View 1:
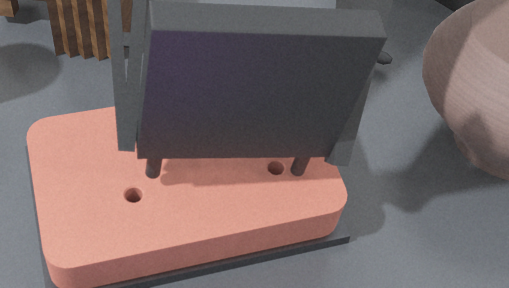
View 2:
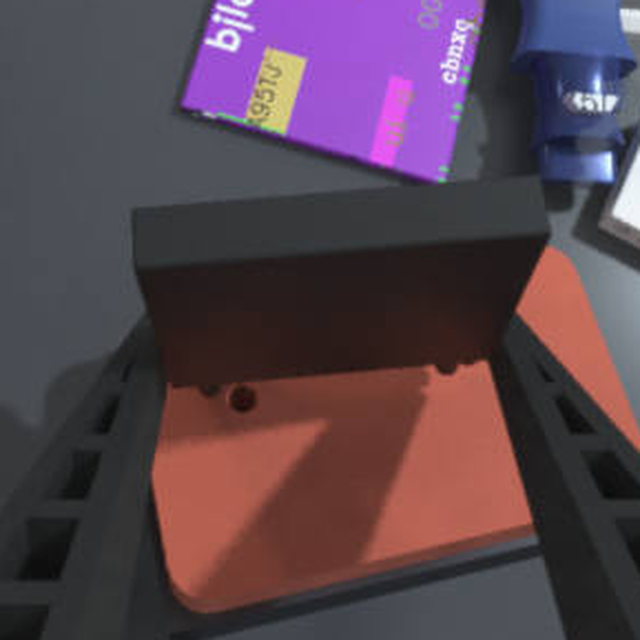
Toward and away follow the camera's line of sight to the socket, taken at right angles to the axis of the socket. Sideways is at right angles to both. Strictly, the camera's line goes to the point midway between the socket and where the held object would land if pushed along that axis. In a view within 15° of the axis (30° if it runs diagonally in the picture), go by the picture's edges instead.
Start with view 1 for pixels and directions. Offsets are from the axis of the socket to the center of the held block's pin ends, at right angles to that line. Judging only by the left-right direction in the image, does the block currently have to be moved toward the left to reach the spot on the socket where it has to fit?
Yes

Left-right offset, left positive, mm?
-5.5 mm

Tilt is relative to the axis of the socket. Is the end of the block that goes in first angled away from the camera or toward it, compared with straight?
toward

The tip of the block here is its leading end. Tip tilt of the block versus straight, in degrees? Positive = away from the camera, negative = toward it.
-1.5°

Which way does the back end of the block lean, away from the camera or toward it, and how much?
Away from the camera, 1.5 degrees.

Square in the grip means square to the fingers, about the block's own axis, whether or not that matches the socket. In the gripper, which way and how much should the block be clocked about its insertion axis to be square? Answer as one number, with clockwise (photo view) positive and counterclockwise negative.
5.4°

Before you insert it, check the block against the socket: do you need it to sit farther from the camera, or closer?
Closer

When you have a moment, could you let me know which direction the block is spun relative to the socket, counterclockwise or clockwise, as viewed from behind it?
Clockwise

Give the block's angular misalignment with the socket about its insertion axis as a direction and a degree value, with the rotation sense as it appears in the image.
clockwise 8.3 deg

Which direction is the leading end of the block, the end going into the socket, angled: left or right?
left

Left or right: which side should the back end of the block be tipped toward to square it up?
Left
